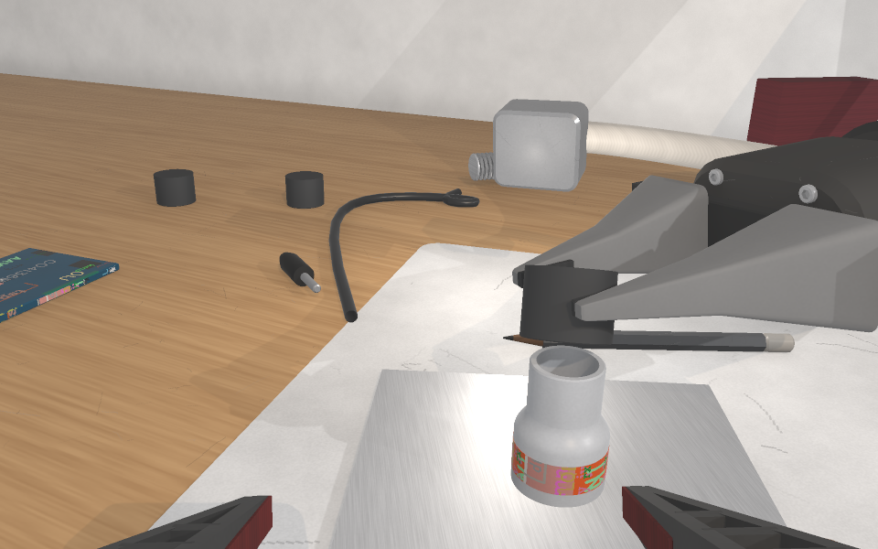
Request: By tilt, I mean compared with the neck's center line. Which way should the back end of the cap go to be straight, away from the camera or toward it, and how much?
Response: Toward the camera, 21.9 degrees.
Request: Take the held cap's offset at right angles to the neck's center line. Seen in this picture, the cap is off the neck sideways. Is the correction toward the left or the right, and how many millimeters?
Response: Toward the right, 1 mm
